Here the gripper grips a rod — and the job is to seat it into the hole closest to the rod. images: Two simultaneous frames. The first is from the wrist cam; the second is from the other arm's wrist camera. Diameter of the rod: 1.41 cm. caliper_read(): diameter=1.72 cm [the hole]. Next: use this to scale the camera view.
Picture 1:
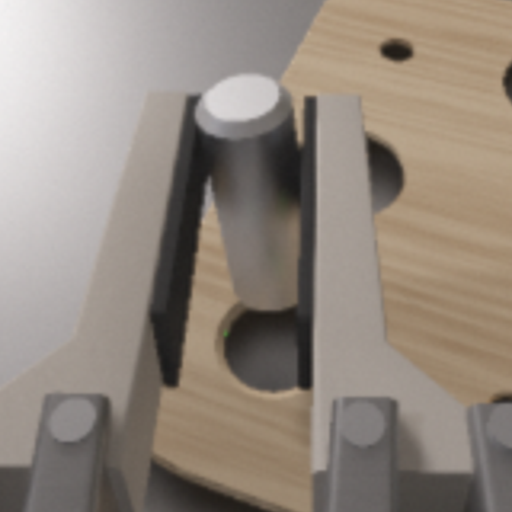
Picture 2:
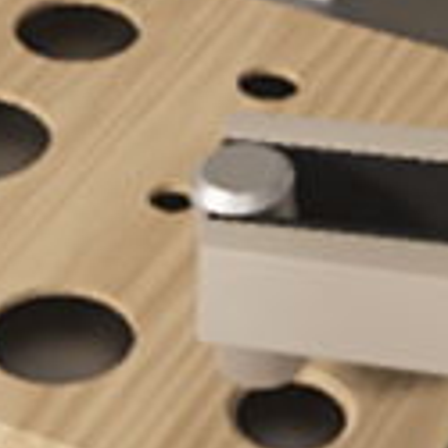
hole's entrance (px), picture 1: (274, 340)
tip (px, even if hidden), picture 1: (275, 283)
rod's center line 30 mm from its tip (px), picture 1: (250, 143)
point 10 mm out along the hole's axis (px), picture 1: (273, 306)
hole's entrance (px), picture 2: (291, 410)
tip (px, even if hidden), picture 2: (263, 360)
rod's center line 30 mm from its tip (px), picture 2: (246, 215)
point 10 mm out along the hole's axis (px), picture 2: (294, 361)
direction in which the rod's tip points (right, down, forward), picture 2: [0.03, 0.70, 0.71]
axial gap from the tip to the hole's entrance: 9.5 mm
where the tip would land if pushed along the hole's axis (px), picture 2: (261, 407)
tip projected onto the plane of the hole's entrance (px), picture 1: (276, 316)
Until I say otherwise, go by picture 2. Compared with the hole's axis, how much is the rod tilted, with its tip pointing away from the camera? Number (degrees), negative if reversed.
6
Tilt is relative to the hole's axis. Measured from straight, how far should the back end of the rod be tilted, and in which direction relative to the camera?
6°, away from the camera
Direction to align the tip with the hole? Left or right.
right
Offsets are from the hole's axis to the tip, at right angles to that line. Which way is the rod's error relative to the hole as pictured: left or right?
Left
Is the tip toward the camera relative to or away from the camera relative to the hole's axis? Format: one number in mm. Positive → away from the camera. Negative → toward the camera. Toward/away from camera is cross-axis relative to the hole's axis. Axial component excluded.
0.4
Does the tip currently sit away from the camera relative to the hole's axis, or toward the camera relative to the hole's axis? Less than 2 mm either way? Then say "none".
none
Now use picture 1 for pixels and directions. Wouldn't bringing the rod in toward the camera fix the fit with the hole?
Yes
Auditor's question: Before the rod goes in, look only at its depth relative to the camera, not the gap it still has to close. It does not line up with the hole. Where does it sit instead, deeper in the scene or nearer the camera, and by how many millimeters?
Deeper in the scene, 4.6 mm
